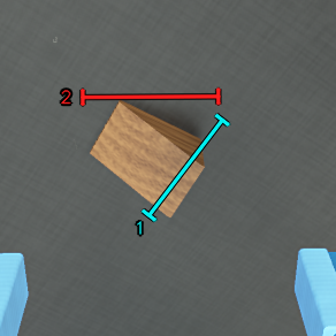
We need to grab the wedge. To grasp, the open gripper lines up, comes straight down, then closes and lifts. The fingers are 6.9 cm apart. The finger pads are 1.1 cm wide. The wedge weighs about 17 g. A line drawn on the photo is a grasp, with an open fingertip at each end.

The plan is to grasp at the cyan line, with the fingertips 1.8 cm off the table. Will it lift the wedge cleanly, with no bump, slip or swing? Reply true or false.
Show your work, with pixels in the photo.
Open fingertips: [149, 215] and [222, 120]
Way in: clear.
The fingers overlap it by 1.1 cm from their tips.
Width at the pads: 3.5 cm
Once gripped, the pads press on it head-on.
Weight: about 17 g
Center of mass: [156, 159], 1.5 cm horizontally from the middle of where it's gripped
The pads can hold that.
Answer: true
